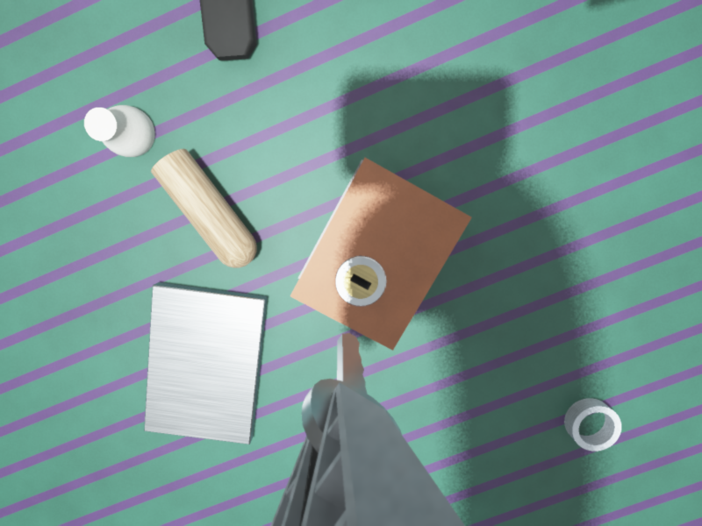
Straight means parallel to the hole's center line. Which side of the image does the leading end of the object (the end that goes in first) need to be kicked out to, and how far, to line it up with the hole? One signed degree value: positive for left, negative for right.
-2°
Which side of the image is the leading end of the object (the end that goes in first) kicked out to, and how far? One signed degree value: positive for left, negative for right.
2°
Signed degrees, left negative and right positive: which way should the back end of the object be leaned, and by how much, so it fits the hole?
-2°
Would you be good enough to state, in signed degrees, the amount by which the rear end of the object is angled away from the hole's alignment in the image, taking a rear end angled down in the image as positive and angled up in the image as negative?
+10°
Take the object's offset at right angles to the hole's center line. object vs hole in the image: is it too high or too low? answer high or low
low
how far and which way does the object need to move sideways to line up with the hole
4 mm right
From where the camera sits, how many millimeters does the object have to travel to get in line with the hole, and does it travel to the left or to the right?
4 mm, to the right
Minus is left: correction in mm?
4 mm
